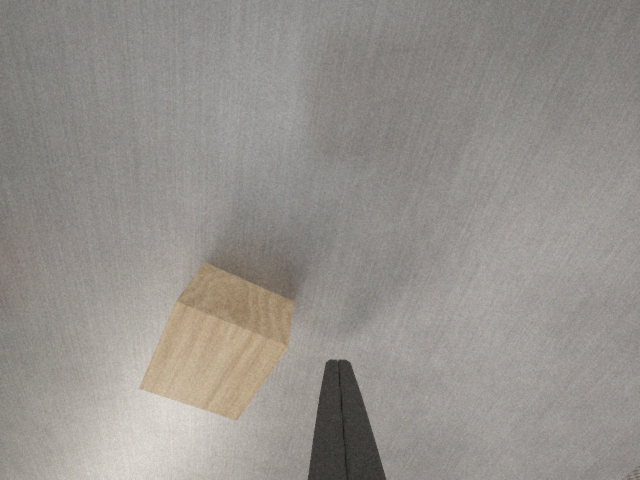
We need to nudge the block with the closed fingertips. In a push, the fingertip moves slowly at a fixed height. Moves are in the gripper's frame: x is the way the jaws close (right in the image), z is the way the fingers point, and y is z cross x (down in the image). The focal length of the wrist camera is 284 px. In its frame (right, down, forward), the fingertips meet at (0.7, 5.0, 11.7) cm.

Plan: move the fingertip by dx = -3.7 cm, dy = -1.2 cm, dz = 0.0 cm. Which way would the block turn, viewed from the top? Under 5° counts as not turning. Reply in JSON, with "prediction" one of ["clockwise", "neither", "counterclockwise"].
{"prediction": "neither"}
